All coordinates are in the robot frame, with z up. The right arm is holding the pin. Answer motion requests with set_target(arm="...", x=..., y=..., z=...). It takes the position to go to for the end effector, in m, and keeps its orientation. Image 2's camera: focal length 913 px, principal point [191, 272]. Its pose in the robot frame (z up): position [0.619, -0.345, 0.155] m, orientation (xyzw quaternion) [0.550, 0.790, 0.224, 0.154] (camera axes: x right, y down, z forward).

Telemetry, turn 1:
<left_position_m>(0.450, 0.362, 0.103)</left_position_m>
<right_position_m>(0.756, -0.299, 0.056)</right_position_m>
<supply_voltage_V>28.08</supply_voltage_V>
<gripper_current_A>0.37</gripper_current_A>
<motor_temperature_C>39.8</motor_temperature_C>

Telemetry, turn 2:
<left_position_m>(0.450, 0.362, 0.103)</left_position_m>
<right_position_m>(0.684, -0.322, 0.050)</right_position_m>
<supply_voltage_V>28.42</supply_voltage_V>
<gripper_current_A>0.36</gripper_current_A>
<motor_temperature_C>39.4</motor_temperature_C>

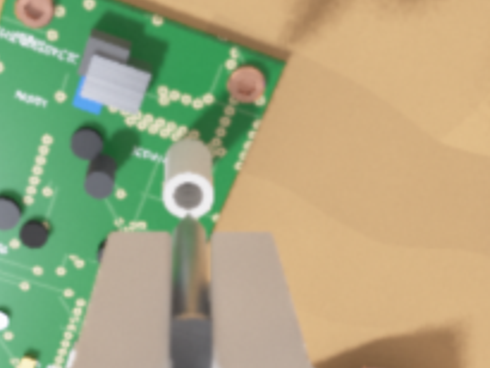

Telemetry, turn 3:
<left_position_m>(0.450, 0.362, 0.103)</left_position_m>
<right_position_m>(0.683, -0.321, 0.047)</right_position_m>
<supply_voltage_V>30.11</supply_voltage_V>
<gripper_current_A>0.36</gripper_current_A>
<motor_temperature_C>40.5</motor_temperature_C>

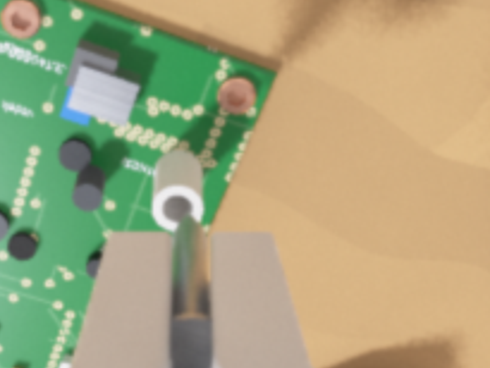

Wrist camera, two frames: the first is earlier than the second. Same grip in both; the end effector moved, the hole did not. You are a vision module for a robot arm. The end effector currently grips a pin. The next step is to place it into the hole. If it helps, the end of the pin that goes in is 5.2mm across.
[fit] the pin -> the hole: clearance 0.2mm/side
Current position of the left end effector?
(0.450, 0.362, 0.103)
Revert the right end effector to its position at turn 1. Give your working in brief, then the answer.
Now at (0.683, -0.321, 0.047)
Move by (0.073, 0.022, 0.009)
x: 0.683 + 0.073 = 0.756
y: -0.321 + 0.022 = -0.299
z: 0.047 + 0.009 = 0.056
Answer: set_target(arm="right", x=0.756, y=-0.299, z=0.056)
